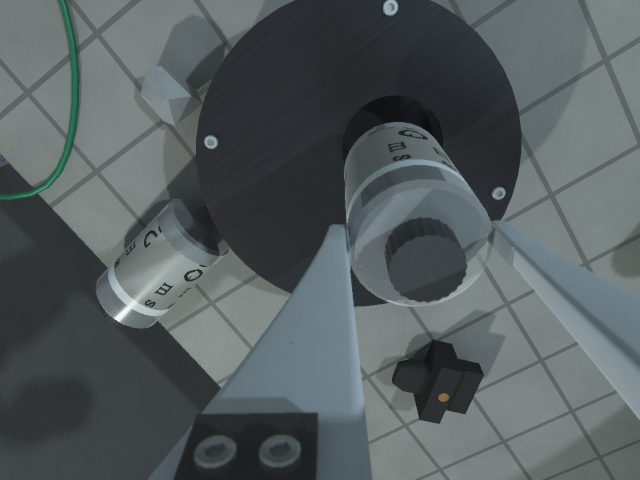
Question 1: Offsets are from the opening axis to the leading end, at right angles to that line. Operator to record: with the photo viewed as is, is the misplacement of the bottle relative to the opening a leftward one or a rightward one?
Leftward

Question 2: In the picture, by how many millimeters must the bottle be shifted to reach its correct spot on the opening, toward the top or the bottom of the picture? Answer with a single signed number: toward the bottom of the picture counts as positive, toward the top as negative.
-4.5 mm

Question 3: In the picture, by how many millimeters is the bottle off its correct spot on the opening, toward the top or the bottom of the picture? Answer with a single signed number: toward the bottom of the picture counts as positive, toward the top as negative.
+4.5 mm

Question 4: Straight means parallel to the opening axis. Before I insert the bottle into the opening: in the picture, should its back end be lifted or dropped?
Lifted

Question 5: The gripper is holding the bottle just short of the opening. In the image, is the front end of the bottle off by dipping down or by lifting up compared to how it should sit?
up
